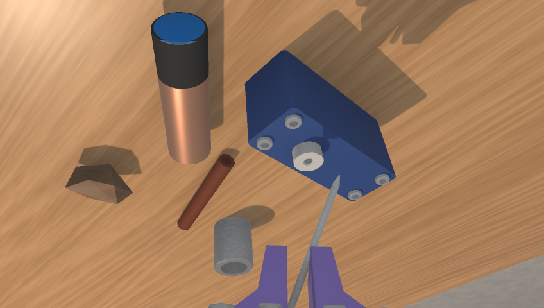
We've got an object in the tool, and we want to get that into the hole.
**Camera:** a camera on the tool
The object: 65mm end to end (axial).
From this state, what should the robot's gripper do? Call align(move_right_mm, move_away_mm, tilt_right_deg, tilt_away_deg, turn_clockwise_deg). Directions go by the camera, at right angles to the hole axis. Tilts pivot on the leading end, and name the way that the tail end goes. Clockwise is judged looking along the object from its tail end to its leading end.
align(-11.3, -0.3, 30, -10, 0)

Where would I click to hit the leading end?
[339, 175]

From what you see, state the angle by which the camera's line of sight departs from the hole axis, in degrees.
52 deg

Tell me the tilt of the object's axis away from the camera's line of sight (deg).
67 deg

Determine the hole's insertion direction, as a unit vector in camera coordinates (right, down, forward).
[-0.08, -0.77, 0.64]

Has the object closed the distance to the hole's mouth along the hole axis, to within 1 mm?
No

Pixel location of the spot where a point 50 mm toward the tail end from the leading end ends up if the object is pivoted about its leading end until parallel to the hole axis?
[367, 297]

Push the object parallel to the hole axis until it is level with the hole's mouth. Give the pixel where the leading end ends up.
[335, 157]
